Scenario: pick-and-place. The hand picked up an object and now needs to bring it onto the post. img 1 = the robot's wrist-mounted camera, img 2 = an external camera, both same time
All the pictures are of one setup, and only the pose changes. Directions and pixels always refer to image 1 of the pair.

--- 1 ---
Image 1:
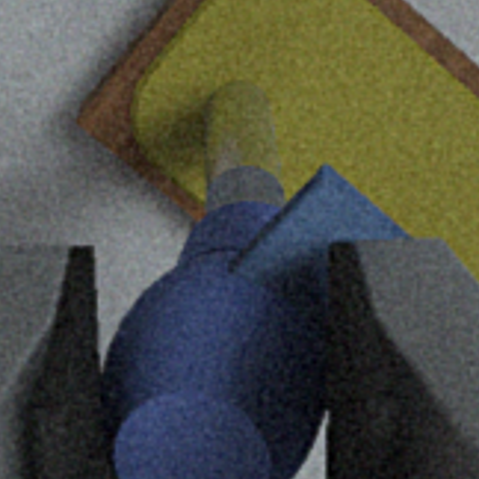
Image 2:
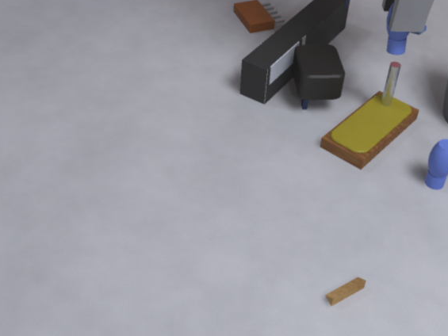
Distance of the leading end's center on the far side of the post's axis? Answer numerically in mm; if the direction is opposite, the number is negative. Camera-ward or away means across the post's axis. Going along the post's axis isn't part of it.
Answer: 2.4
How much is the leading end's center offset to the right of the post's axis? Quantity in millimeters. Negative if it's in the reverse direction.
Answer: 0.1
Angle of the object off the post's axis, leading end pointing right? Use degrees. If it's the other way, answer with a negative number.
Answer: 9

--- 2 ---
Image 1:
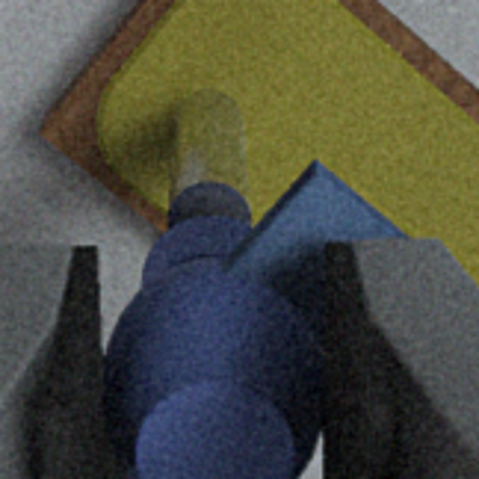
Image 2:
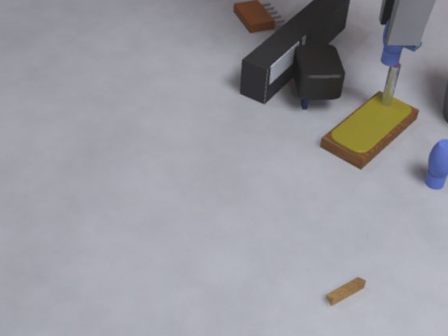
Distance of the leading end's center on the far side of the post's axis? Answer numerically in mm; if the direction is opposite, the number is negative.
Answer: 5.0
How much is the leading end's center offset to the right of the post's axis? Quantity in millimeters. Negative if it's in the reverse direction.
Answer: 0.1
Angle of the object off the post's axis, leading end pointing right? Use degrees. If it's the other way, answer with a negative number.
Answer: 0

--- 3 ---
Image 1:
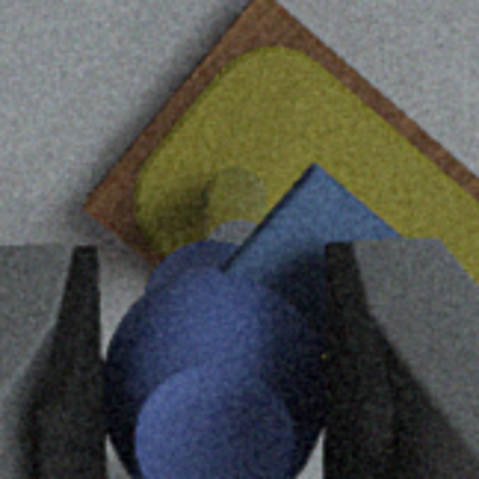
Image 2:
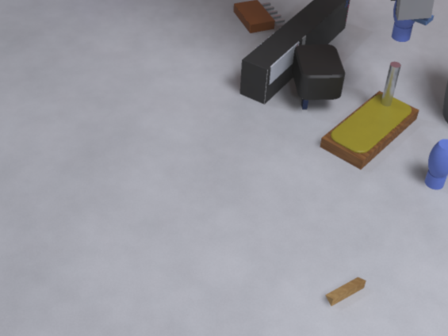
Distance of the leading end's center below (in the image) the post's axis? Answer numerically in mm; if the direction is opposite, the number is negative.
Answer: 0.3
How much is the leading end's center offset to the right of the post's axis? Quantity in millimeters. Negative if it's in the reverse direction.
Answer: -2.9
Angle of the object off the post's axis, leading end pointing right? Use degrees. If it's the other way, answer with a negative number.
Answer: 0

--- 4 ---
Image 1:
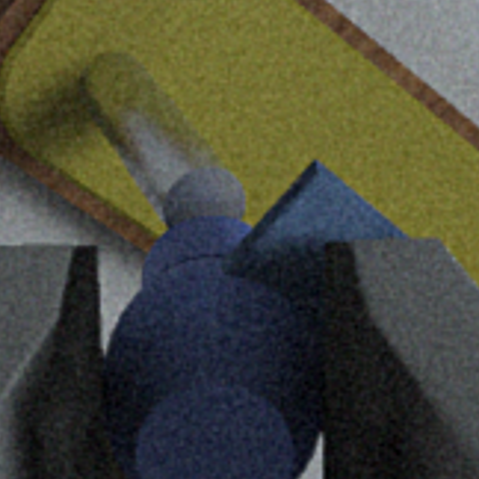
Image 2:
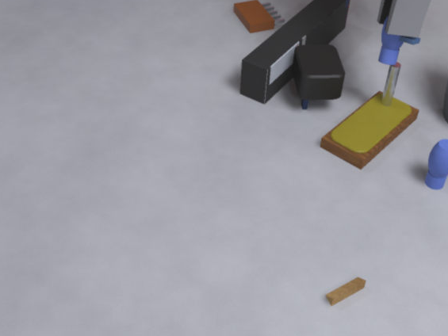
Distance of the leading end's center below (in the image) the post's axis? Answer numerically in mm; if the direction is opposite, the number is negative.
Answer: 6.8
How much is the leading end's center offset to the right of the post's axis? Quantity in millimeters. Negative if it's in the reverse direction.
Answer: 0.1
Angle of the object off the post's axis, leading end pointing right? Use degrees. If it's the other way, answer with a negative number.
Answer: 16

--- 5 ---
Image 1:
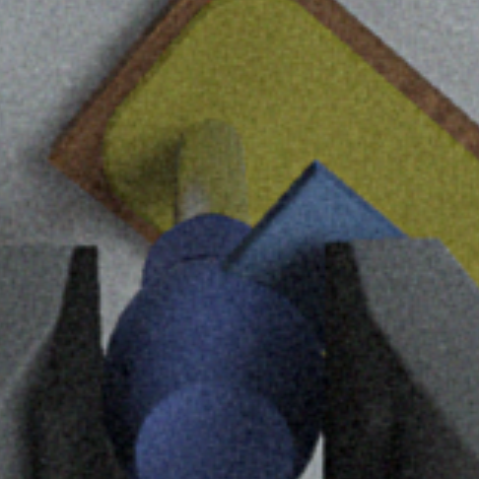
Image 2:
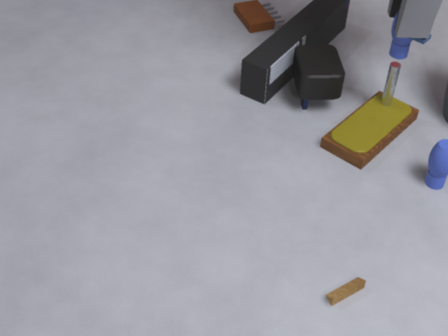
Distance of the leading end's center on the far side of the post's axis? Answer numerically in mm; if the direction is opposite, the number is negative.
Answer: 0.0
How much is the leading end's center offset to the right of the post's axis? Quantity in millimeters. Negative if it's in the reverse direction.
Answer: 0.0
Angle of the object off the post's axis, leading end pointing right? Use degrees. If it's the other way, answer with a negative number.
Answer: 0

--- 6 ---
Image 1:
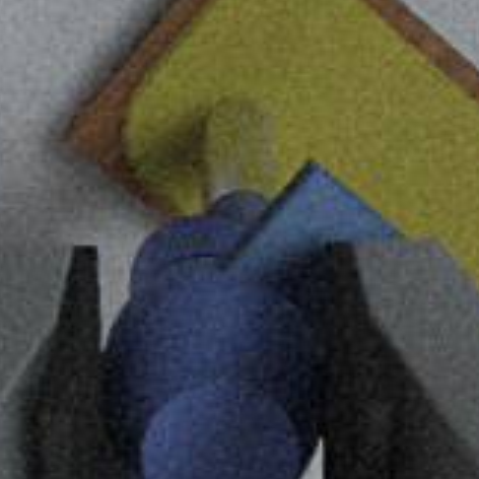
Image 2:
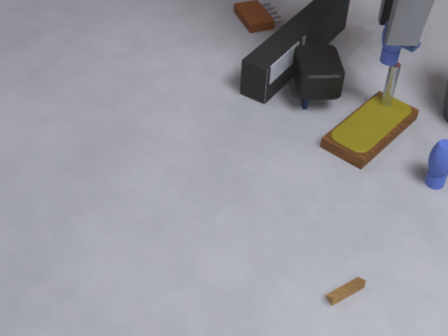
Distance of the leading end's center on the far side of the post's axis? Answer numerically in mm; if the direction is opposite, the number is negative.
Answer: 4.6
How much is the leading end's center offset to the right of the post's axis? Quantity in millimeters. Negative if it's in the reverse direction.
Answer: -4.2
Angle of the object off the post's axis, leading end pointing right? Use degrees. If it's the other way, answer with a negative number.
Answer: -2
